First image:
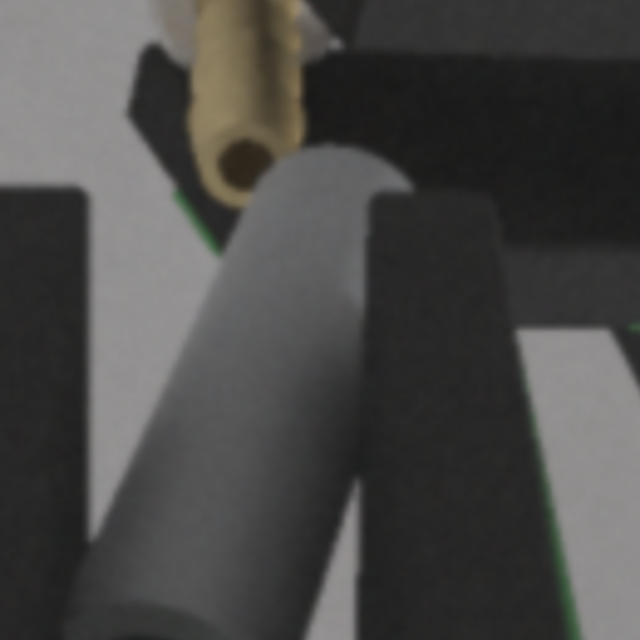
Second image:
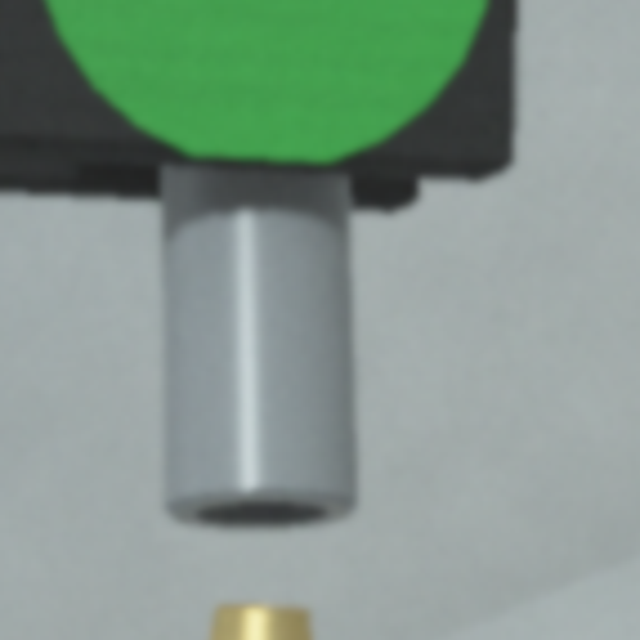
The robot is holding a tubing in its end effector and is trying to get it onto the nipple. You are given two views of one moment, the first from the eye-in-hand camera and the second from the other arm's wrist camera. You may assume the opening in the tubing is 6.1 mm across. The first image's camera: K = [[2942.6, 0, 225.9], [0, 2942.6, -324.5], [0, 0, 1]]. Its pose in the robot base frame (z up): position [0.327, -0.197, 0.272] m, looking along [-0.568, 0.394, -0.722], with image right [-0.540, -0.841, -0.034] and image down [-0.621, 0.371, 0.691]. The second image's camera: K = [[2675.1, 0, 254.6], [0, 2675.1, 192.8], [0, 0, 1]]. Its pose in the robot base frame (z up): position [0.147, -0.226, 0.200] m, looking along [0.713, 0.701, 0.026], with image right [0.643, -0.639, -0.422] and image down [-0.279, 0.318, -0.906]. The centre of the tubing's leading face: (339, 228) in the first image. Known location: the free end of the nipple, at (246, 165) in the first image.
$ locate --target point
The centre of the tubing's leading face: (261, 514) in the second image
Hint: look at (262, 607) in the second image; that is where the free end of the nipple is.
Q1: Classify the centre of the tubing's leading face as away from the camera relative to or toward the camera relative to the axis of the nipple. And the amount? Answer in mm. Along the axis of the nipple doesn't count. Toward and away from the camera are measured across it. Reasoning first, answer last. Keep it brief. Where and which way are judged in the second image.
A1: The second image: leading end at (261, 514), nipple at (262, 607)
The first image: leading end at (339, 228), nipple at (246, 165)
Let g be the gap along the axis, d the offset away from the second image's camera, and s the offset to the right in the second image
s ≈ -0.2 mm
In the second image it looks 4.2 mm out along the axis: 1.0 g + 0.05 d = 4.2
In the first image it looks 4.4 mm across the axis (right is positive): -0.98 d + 0.21 s = 4.4
Solving: g = 4.4 mm, d = -4.5 mm
Answer: toward, 4.5 mm
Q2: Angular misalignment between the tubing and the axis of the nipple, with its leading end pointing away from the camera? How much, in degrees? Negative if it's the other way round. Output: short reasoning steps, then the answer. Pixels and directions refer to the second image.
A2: If it were straight, the tubing would be seen about 89° from end-on
It's seen about 101° from end-on
Its back end leans 101 - 89 = 12° away from the camera, so its leading end points toward the camera
Answer: -12
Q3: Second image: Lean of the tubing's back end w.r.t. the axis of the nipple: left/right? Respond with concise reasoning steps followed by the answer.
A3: Leading end at (261, 514)
10 mm back along its center line: (257, 300)
If it were straight, that would be at (268, 293)
The difference has a component of 10.5 px left
At about 21.8 px/mm, that's 10.5 / 21.8 = 0.5 mm
Its back end leans asin(0.5 / 10) = 3° that way, so its leading end points right
Answer: left
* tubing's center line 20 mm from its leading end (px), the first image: (251, 454)
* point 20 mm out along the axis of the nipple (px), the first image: (245, 377)
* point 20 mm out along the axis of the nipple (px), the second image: (275, 181)
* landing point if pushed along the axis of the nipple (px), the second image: (258, 612)
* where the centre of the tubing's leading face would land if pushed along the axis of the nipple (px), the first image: (336, 186)
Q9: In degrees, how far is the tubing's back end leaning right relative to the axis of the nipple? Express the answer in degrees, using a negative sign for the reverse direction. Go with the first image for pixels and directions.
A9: -12
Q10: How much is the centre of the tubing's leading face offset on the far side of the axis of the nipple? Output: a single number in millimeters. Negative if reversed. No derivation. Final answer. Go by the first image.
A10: 1.3
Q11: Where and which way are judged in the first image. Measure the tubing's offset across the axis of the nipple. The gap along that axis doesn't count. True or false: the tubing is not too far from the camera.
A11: False
